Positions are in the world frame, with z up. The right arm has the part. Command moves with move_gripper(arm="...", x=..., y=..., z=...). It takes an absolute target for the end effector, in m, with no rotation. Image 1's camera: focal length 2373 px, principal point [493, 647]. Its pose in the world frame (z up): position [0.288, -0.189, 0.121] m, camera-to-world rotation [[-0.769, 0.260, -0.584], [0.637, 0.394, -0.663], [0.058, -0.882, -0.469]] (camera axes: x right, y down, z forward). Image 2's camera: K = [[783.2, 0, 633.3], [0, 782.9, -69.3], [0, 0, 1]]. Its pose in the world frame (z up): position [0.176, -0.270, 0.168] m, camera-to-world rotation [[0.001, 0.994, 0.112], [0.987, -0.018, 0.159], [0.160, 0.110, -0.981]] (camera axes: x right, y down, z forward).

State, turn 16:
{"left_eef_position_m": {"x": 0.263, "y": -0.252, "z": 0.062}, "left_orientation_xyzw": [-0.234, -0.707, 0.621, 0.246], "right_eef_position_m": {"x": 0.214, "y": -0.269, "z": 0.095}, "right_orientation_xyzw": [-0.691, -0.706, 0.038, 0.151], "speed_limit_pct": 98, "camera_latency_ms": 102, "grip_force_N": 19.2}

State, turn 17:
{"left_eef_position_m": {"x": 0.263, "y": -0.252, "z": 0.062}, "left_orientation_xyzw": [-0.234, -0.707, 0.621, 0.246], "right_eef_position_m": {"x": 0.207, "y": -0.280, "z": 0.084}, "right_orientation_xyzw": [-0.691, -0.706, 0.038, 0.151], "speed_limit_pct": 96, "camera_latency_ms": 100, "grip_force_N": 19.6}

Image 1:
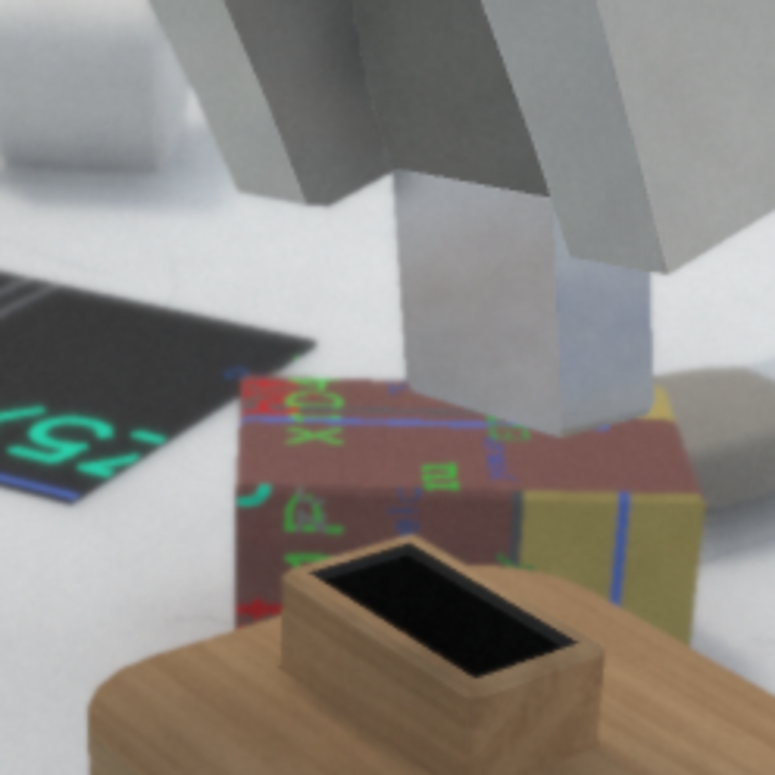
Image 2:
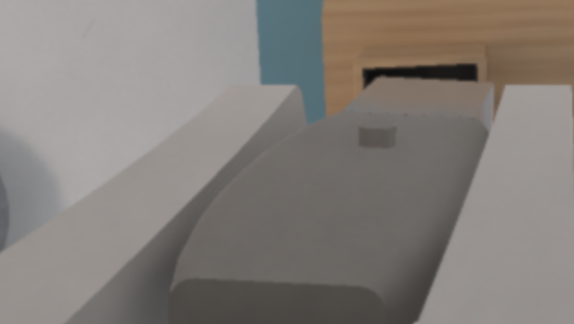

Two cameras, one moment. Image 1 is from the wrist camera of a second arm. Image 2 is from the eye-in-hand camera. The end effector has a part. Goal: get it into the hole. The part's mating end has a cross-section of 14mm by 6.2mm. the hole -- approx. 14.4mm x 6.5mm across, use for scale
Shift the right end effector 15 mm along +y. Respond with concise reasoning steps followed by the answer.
Now at {"x": 0.207, "y": -0.280, "z": 0.084}
Move by {"x": 0.000, "y": 0.015, "z": 0.000}
x: 0.207 + 0.000 = 0.207
y: -0.280 + 0.015 = -0.265
z: 0.084 + 0.000 = 0.084
=> move_gripper(arm="right", x=0.207, y=-0.265, z=0.084)
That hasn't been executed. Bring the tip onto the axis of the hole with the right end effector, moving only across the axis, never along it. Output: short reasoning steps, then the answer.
Now at {"x": 0.207, "y": -0.280, "z": 0.084}
Move by {"x": 0.003, "y": -0.003, "z": 0.000}
x: 0.207 + 0.003 = 0.210
y: -0.280 - 0.003 = -0.283
z: 0.084 + 0.000 = 0.084
=> move_gripper(arm="right", x=0.210, y=-0.283, z=0.084)
